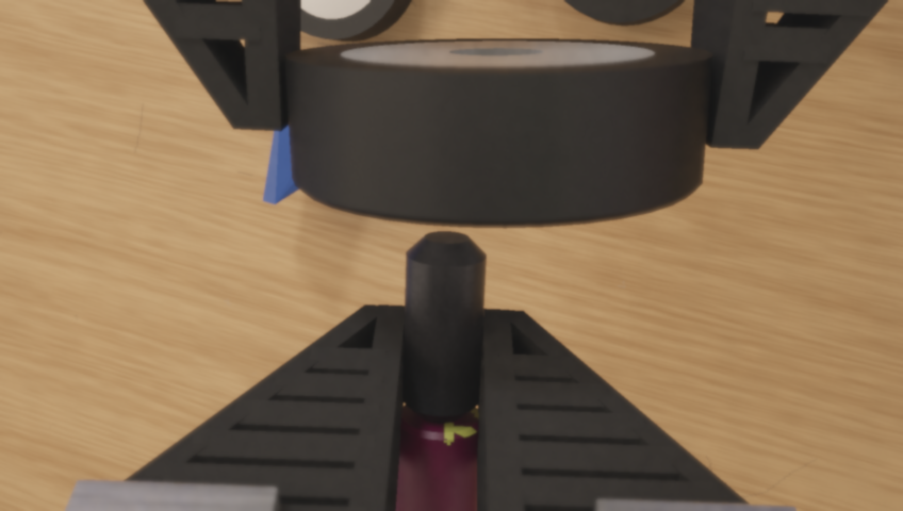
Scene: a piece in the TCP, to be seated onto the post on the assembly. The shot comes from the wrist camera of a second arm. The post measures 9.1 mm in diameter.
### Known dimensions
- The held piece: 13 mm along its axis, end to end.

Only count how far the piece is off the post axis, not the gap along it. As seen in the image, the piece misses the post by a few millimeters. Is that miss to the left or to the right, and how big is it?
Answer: To the right, 5.0 mm
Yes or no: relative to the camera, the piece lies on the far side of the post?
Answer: No
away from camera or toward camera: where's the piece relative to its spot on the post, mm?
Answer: toward camera, 0.7 mm
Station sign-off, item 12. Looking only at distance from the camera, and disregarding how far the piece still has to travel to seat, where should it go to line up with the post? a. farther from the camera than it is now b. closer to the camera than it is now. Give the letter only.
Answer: a
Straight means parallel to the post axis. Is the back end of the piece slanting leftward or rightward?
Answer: It slants leftward.
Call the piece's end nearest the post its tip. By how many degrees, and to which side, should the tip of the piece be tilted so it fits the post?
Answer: 3° to the left
